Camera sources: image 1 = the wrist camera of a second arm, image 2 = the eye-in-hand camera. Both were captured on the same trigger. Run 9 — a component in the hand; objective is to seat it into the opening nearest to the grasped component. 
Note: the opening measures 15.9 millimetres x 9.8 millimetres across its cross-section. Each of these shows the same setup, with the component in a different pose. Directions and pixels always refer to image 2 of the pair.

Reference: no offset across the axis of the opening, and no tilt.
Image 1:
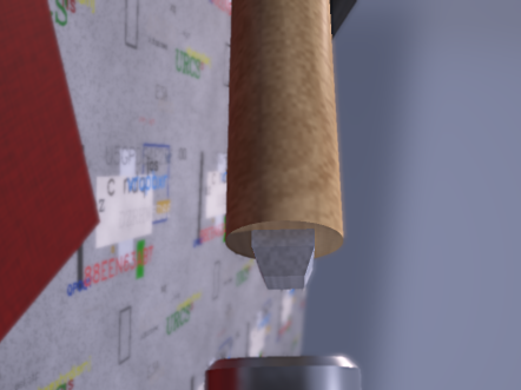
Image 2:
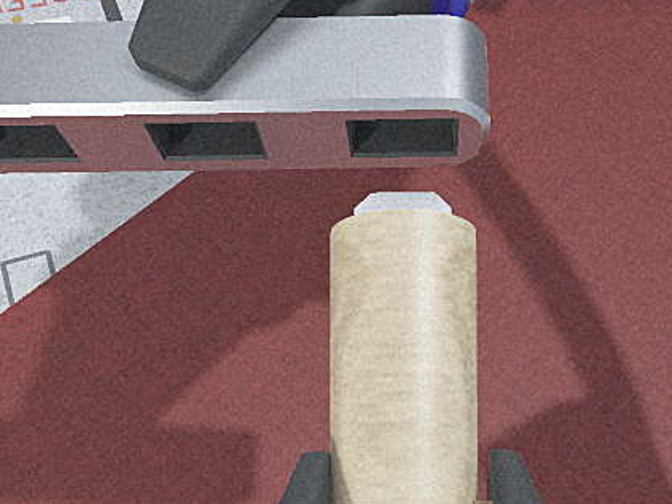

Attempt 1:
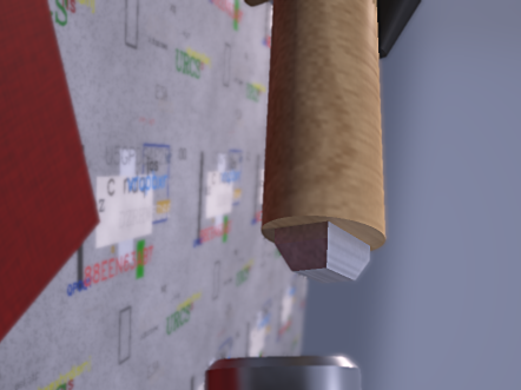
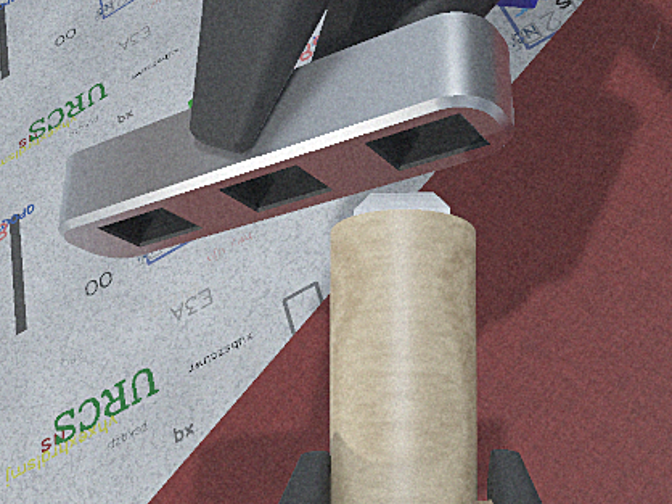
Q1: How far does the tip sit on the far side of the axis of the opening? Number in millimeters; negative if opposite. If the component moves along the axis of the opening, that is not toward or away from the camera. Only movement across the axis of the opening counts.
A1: -3.9

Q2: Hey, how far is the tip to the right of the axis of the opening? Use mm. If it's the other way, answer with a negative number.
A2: -4.1

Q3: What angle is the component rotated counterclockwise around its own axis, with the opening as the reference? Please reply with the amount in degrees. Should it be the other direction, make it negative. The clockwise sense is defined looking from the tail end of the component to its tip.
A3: -28.4

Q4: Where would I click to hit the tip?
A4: x=402, y=201

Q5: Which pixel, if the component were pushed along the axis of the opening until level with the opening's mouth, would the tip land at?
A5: x=401, y=131

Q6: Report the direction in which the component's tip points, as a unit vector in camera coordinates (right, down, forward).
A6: [0.00, -0.93, 0.37]

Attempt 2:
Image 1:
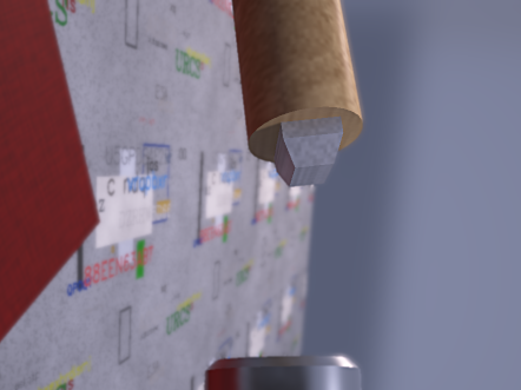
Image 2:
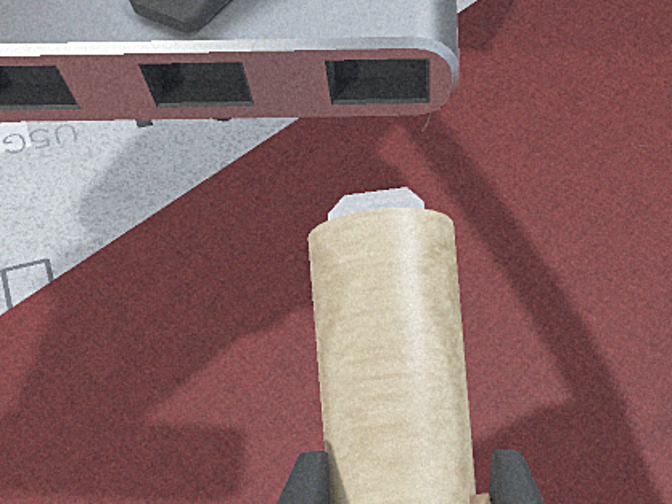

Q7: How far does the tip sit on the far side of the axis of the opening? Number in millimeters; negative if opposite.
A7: -3.8

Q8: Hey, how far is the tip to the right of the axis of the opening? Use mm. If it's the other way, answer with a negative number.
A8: +0.2

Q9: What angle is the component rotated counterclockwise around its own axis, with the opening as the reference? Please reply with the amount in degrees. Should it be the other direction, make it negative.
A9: +5.8

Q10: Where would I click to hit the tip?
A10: x=378, y=199

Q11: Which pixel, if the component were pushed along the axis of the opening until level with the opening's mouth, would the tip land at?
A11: x=380, y=66

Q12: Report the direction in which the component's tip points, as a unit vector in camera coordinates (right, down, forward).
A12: [-0.08, -0.93, 0.35]
